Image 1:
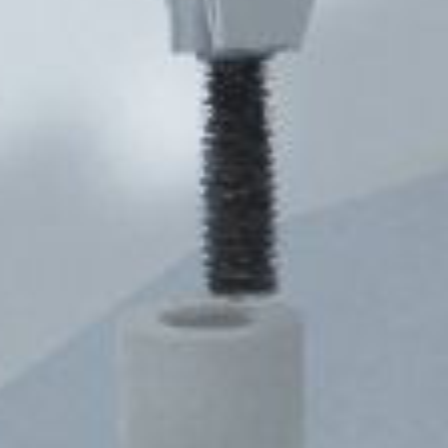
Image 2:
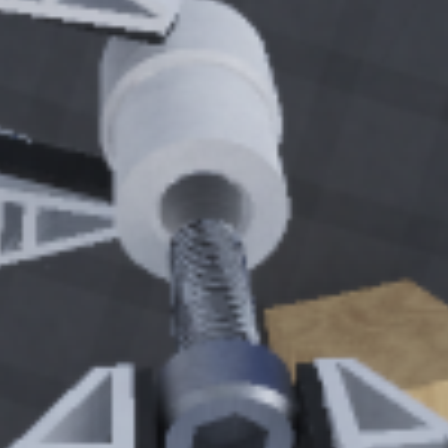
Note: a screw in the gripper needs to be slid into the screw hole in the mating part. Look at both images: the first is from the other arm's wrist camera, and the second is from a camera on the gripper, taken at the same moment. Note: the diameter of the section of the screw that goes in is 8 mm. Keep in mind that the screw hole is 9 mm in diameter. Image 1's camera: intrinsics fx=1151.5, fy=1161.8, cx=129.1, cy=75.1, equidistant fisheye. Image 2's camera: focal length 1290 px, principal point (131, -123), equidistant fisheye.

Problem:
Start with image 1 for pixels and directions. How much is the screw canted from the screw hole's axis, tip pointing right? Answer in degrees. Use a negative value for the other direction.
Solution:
0.0
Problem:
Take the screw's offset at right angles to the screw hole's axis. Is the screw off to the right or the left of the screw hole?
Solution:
It's off to the right.
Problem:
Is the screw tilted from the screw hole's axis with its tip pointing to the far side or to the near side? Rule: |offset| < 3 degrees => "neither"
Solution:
neither
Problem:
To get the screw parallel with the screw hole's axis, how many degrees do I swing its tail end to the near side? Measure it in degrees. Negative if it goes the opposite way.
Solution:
0.0
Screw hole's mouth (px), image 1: (211, 316)
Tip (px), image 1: (240, 292)
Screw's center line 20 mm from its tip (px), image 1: (236, 84)
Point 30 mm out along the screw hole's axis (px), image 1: (204, 2)
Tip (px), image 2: (205, 248)
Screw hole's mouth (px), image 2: (201, 213)
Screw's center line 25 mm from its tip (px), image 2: (224, 406)
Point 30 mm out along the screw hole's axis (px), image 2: (225, 402)
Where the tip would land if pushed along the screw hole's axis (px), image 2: (203, 237)
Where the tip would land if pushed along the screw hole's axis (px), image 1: (240, 314)
